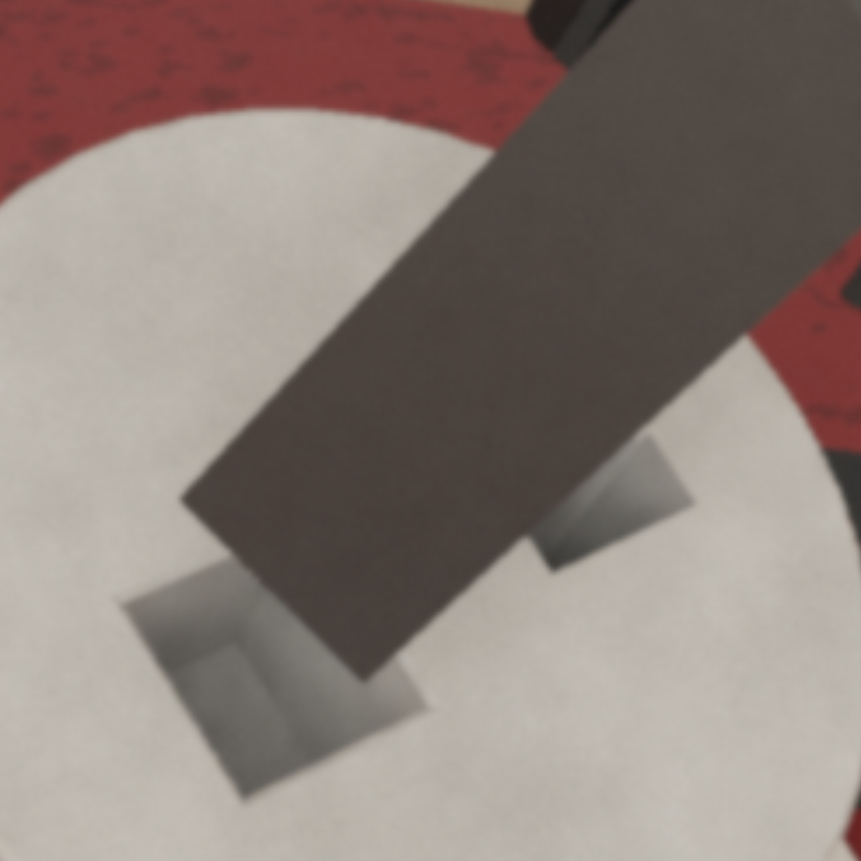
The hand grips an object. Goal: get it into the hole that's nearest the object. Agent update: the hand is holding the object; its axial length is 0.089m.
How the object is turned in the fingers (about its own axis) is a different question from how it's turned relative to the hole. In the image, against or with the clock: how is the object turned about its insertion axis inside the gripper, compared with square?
against the clock
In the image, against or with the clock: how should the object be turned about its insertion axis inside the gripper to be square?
with the clock
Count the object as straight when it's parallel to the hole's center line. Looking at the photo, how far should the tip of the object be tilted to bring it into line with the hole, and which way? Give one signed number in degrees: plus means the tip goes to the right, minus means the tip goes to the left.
17°
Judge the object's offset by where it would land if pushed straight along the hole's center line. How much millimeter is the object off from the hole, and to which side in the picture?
3.3 mm to the left
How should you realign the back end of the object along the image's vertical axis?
Tilt it down
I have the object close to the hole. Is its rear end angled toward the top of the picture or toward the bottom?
Top
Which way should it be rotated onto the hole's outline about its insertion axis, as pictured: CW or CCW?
CW
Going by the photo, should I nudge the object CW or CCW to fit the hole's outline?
Nudge it 20° CW.
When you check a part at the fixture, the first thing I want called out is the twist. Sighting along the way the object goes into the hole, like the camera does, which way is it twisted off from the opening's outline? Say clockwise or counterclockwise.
counterclockwise
